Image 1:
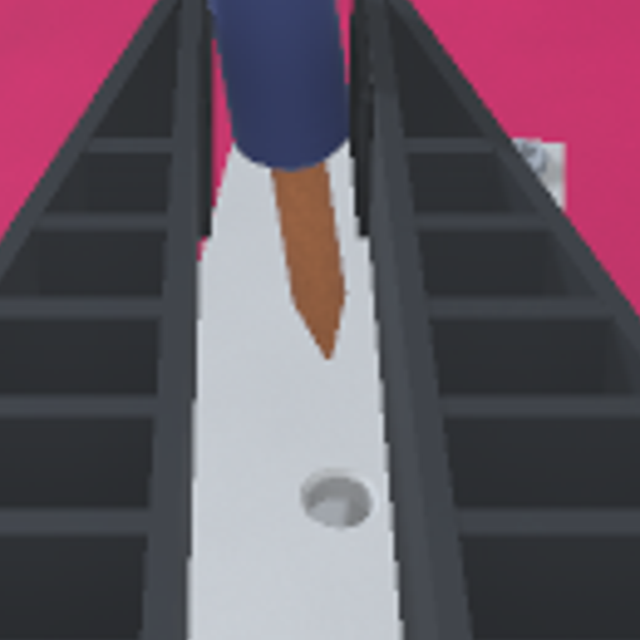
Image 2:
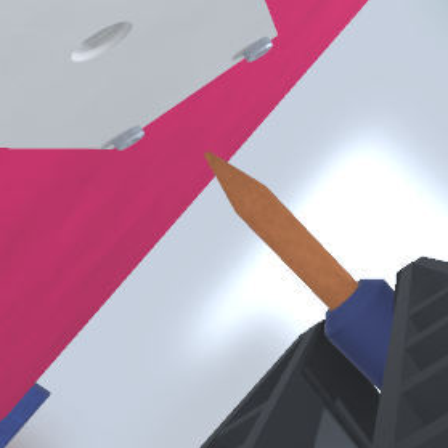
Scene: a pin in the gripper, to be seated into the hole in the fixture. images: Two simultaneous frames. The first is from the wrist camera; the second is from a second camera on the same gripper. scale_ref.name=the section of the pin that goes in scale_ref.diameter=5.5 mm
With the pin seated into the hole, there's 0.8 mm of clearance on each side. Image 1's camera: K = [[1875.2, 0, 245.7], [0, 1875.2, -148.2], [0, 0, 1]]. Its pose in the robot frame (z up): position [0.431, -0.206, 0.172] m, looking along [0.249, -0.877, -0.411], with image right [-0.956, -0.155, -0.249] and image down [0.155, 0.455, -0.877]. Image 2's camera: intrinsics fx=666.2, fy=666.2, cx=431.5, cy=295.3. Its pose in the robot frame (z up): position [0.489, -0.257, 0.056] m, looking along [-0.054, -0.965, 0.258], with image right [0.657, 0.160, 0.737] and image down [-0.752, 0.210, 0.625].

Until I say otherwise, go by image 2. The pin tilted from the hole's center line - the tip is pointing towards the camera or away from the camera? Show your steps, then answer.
Tip at (206, 152)
30 mm back along its center line: (359, 312)
If it were straight, that would be at (337, 328)
The difference has a component of 2.3 px towards the camera
At about 1.56 px/mm, that's 2.3 / 1.56 = 1.5 mm
Its rear end leans asin(1.5 / 30) = 3° that way, so its tip points away from the camera
So: away
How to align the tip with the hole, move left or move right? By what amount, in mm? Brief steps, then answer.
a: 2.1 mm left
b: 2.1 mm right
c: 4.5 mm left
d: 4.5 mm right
Tip at (206, 152), hole at (102, 42)
Gap along the axis ≈ 17.3 mm
Pushed straight in, it lands at (119, 36)
Its miss has a component of 16.9 px right
Scale that way ≈ 8.12 px/mm
Offset = 16.9 / 8.12 = 2.1 mm
So: a
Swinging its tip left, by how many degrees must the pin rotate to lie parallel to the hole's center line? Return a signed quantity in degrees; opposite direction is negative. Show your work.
Tip at (206, 152)
30 mm back along its center line: (359, 312)
If it were straight, that would be at (337, 328)
The difference has a component of 27.0 px right
At about 6.96 px/mm, that's 27.0 / 6.96 = 3.9 mm
Its rear end leans asin(3.9 / 30) = 7° that way, so its tip points left
So: -7
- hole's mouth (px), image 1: (340, 497)
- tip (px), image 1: (328, 357)
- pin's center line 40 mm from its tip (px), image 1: (277, 32)
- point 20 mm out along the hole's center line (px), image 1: (344, 352)
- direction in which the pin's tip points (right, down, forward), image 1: [0.14, 0.88, 0.46]
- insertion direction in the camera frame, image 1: [0.00, 0.89, 0.46]
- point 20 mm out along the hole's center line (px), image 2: (205, 178)
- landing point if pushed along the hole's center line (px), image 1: (325, 481)
